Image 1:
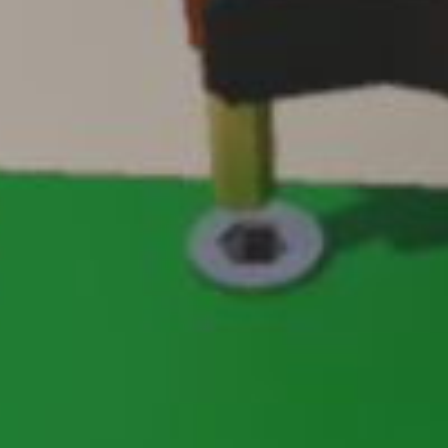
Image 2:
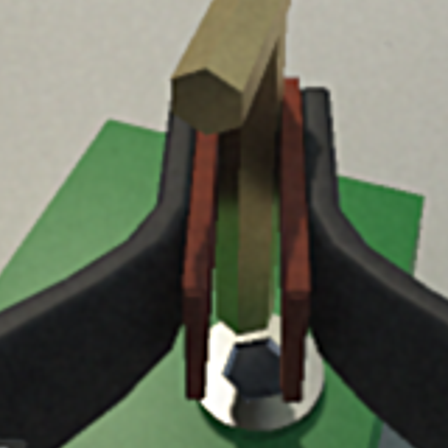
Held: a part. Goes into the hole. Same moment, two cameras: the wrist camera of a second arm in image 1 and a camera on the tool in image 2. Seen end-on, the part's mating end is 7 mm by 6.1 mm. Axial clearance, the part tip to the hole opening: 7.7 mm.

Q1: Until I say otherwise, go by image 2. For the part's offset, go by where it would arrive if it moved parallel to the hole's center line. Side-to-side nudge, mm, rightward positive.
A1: 1.7 mm
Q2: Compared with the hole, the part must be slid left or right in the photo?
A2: Right
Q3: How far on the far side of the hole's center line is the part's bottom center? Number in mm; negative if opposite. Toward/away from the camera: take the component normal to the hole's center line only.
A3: 1.1
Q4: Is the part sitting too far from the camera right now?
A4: Yes
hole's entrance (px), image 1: x=255, y=242
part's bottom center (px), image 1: x=245, y=197
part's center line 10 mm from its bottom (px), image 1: x=240, y=122
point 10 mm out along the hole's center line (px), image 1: x=251, y=170
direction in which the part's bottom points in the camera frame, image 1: [0.01, 0.75, 0.66]
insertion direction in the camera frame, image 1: [0.01, 0.75, 0.66]
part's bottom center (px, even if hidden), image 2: x=245, y=313
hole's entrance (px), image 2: x=258, y=367
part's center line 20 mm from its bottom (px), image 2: x=248, y=182
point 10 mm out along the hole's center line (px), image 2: x=260, y=308
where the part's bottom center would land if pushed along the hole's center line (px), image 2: x=244, y=359
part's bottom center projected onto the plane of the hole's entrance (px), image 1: x=248, y=252
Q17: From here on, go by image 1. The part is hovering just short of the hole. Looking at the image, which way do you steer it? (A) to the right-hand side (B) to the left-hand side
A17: A
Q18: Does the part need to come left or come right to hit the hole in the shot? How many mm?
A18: Right, 0.9 mm
